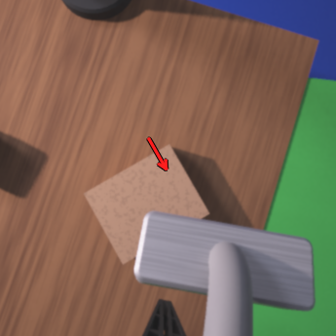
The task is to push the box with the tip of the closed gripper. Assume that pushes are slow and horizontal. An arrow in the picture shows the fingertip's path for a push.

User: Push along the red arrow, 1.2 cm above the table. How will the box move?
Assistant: It slides, and turns clockwise by about 20° (seen from above).
